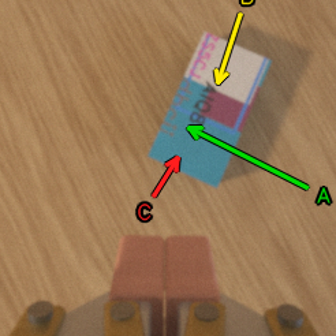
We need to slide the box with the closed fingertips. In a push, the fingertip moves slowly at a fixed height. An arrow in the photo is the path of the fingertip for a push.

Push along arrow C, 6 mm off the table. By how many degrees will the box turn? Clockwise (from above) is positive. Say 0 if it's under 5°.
0

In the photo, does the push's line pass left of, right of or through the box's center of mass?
Through it

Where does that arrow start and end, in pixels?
From (154, 195) to (177, 158)
